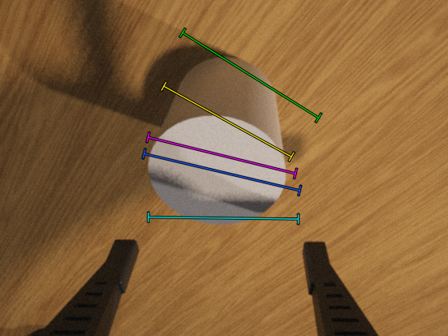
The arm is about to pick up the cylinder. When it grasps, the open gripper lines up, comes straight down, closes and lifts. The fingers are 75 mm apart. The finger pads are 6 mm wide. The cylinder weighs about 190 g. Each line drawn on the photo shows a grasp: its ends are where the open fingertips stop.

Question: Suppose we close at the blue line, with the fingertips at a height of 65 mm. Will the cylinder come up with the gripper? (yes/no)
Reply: yes
